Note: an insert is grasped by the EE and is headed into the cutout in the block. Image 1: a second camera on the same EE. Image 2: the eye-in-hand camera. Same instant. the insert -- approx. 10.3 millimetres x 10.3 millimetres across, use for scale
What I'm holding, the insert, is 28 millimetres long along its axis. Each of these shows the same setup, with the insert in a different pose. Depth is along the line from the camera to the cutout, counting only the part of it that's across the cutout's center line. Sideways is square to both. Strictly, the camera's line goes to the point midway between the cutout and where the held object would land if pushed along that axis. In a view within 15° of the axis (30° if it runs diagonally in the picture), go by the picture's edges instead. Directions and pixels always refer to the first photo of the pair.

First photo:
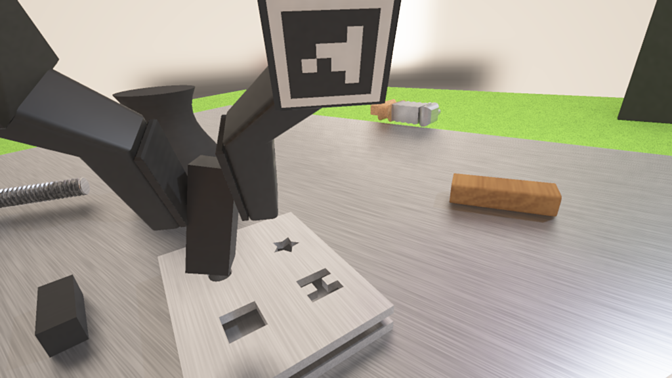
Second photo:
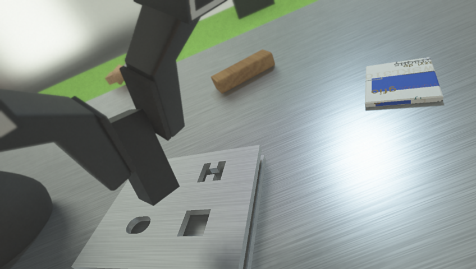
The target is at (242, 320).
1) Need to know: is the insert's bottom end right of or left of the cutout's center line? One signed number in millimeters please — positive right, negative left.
-4.1
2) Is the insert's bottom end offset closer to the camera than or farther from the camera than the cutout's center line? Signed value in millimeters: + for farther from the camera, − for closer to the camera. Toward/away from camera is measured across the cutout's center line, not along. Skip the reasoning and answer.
-1.0

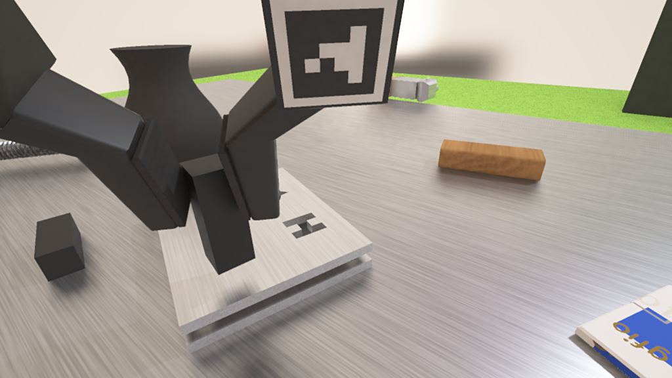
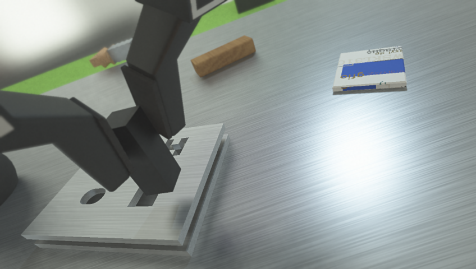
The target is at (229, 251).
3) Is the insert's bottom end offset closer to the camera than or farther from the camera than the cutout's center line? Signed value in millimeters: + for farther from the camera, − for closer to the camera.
-14.4

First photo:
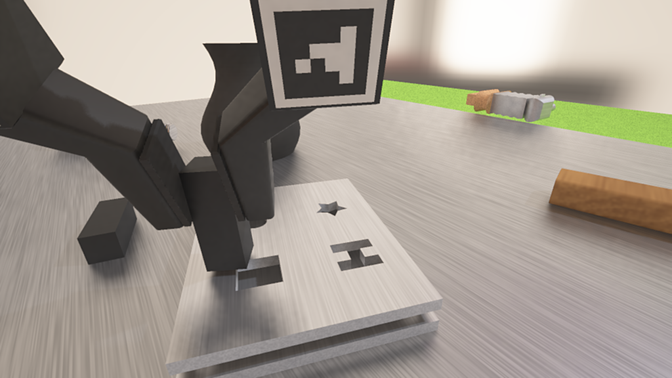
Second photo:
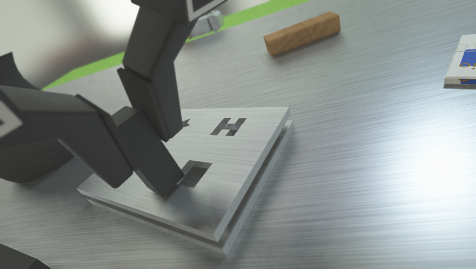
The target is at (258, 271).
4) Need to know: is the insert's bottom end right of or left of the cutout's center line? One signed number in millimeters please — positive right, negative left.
-6.3
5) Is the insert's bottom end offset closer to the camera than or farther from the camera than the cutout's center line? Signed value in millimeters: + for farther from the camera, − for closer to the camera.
+6.4
